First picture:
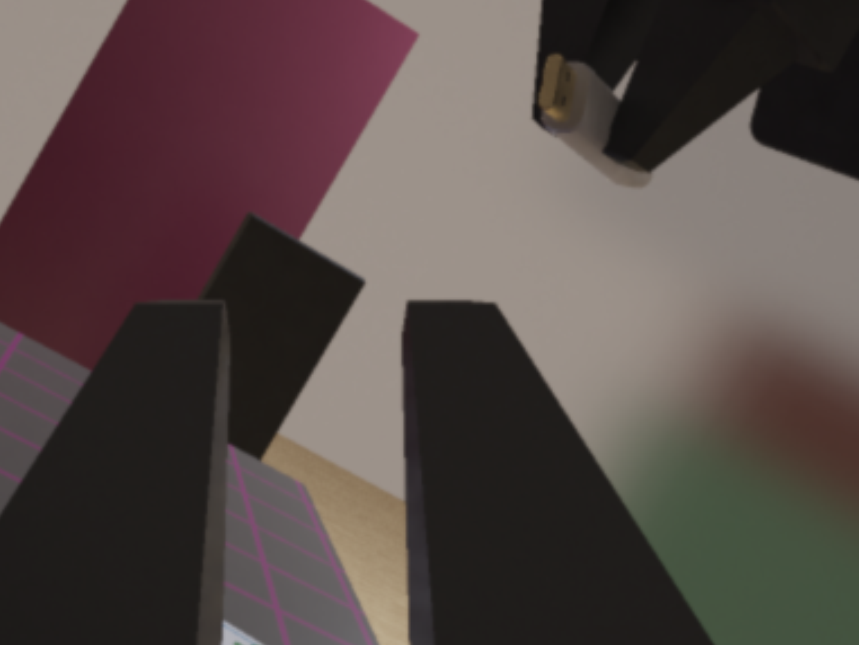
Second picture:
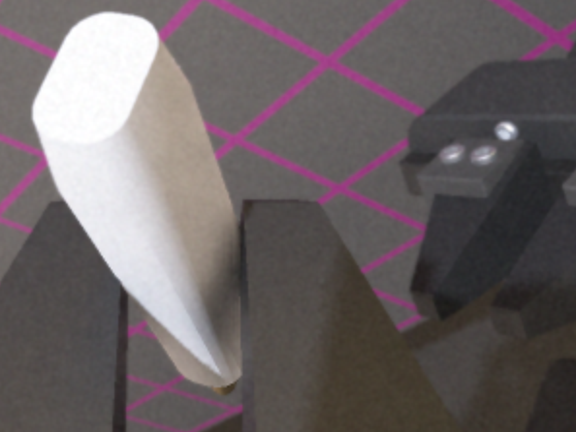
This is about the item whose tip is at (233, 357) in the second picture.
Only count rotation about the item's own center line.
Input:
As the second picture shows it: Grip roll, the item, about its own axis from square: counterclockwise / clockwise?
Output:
clockwise

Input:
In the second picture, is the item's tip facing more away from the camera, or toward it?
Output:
away

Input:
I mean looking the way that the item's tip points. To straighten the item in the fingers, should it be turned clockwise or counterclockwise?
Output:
counterclockwise
